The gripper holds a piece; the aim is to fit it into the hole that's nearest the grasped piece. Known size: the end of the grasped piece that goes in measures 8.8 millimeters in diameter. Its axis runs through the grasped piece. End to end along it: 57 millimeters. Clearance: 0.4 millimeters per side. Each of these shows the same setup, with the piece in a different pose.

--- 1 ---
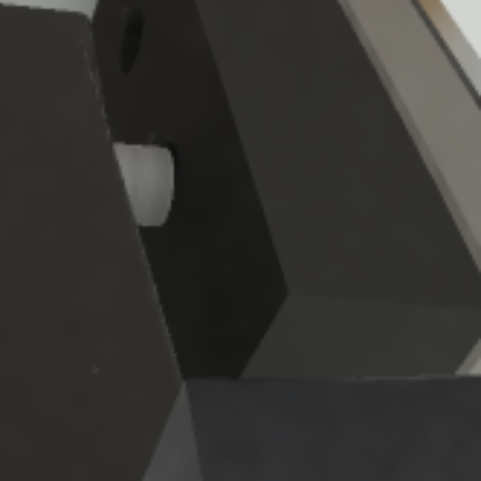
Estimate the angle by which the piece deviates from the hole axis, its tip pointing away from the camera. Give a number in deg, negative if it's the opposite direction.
-3.8
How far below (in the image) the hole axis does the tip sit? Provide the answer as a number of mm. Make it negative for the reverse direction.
0.5
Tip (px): (163, 187)
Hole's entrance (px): (162, 182)
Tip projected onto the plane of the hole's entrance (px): (168, 187)

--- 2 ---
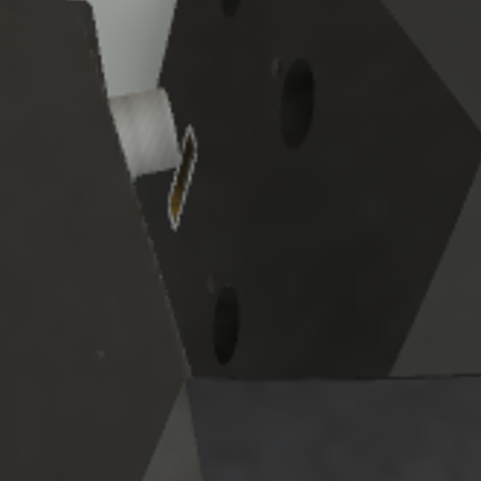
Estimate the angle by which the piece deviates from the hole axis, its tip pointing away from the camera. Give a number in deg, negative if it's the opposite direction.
-9.5
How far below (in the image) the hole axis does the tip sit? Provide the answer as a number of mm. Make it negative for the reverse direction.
3.4
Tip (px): (171, 126)
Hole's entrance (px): (296, 104)
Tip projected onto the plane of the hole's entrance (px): (263, 133)
